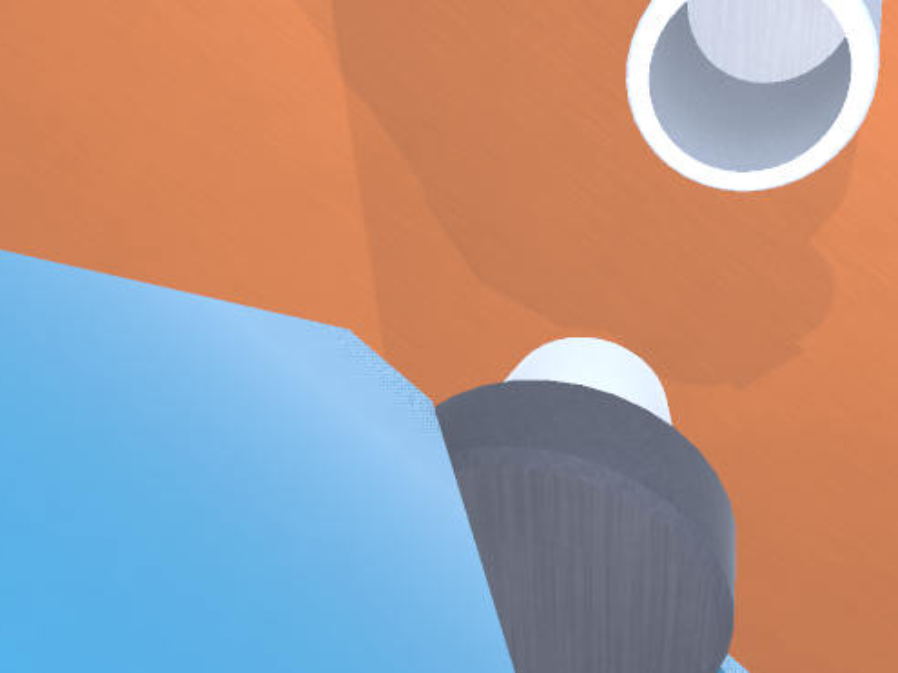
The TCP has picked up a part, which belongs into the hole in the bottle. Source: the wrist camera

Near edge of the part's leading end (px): (607, 341)
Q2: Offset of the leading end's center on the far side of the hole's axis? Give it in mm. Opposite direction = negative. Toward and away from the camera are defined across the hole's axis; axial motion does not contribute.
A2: +20
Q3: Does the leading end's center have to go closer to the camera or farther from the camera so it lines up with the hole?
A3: Closer
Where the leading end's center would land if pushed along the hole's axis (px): (655, 226)
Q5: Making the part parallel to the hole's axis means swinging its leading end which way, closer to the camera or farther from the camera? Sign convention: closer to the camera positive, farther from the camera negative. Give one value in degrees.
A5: +7.8
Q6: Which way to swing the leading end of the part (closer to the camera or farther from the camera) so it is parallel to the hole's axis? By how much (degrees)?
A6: 7.8° closer
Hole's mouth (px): (746, 80)
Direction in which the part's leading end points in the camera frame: [0.24, -0.57, 0.79]
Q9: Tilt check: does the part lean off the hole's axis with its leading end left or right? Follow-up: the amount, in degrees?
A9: 3.5° left
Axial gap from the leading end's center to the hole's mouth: 36 mm
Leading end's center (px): (585, 407)
